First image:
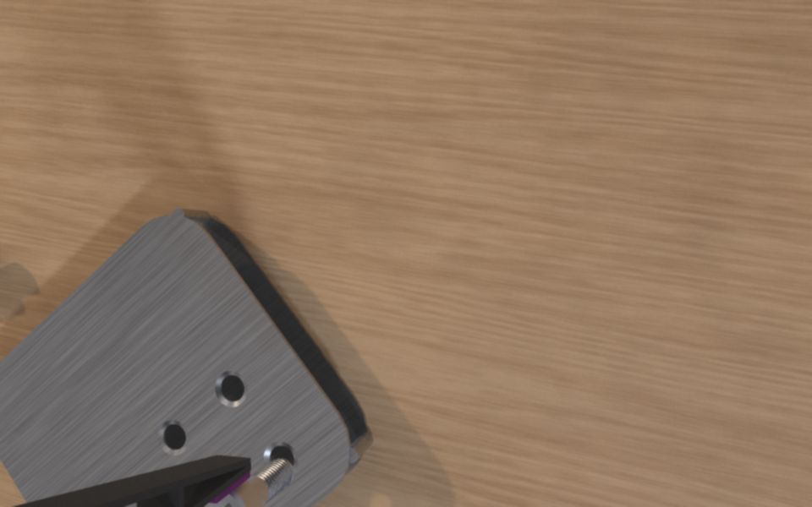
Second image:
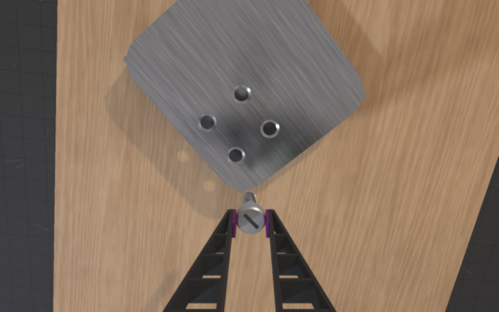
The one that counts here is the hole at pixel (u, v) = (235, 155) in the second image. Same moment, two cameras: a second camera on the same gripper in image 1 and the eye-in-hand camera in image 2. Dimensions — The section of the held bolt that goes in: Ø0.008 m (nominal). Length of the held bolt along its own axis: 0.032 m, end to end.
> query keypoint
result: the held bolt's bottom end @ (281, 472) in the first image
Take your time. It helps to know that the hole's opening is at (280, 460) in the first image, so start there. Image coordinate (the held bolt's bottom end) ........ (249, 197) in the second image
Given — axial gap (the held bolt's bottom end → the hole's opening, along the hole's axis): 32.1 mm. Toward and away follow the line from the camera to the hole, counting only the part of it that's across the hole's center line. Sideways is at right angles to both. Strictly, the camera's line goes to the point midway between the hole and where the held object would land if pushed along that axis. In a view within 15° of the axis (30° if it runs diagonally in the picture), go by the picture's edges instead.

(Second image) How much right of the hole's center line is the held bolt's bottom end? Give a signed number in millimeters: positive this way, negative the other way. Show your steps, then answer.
Tip at (249, 197), hole at (235, 155)
Gap along the axis ≈ 32.1 mm
Pushed straight in, it lands at (249, 178)
Its miss has a component of 16.0 px right
Scale that way ≈ 1.49 px/mm
Offset = 16.0 / 1.49 = 10.7 mm
So: 10.7
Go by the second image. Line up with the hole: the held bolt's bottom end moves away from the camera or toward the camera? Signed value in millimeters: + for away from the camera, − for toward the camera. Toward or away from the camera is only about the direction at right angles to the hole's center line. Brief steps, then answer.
The second image: tip at (249, 197), hole at (235, 155)
The first image: tip at (281, 472), hole at (280, 460)
Let g be the gap along the axis, d the offset away from the second image's camera, and s the offset to the right in the second image
s ≈ 10.8 mm
In the second image it looks 22.9 mm out along the axis: 0.28 g + 0.96 d - 0.07 s = 22.9
In the first image it looks 1.5 mm out along the axis: 0.54 g - 0.61 d - 0.58 s = 1.5
Solving: g = 31.8 mm, d = 15.4 mm
So: -15.4
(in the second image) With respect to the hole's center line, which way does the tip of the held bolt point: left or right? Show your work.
Tip at (249, 197)
30 mm back along its center line: (251, 219)
If it were straight, that would be at (248, 219)
The difference has a component of 2.2 px right
At about 1.94 px/mm, that's 2.2 / 1.94 = 1.1 mm
Its back end leans asin(1.1 / 30) = 2° that way, so its tip points left
So: left
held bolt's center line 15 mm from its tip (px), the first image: (254, 492)
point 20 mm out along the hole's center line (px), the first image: (250, 483)
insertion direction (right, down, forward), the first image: [0.24, 0.00, 0.97]
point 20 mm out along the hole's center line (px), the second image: (234, 165)
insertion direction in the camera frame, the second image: [0.00, -0.26, 0.96]
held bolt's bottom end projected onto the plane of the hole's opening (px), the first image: (326, 435)
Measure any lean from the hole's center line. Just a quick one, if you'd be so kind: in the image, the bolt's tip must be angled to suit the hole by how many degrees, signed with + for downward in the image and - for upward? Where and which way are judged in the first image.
-2°
